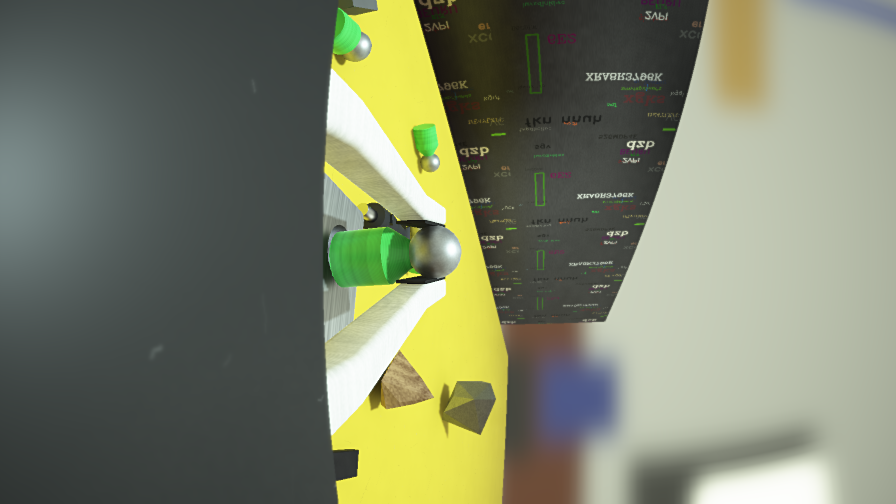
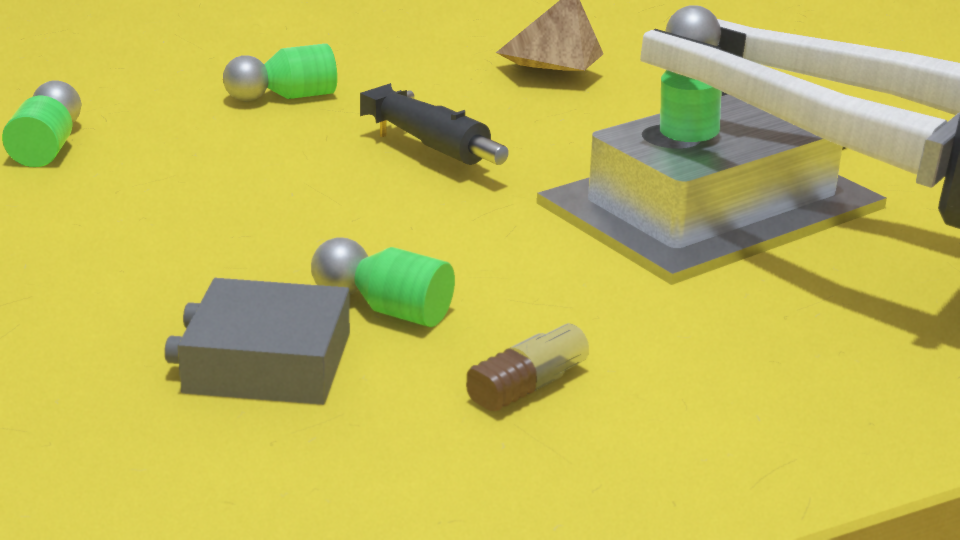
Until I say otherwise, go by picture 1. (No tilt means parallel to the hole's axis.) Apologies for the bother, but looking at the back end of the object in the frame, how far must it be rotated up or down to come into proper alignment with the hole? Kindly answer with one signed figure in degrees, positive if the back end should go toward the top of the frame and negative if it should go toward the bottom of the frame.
-3°

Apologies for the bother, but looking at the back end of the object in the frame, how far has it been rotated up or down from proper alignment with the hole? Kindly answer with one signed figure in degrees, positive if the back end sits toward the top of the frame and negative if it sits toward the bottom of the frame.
+3°

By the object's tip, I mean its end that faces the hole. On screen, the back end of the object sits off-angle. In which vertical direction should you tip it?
Down

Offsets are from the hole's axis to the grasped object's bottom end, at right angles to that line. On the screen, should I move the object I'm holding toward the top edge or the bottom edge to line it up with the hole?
top

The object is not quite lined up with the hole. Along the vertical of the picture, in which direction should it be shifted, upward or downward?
Upward

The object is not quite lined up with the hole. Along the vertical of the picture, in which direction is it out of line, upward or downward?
Downward

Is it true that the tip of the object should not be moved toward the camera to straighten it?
Yes

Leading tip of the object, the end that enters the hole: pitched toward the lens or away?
Toward the lens

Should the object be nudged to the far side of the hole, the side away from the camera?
Yes

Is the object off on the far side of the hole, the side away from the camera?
No
